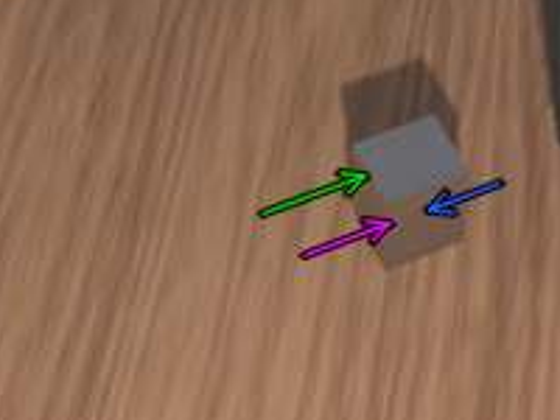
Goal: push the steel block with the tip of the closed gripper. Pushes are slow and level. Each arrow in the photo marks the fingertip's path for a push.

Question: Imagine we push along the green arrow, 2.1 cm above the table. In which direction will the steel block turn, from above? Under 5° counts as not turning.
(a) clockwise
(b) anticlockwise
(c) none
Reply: a
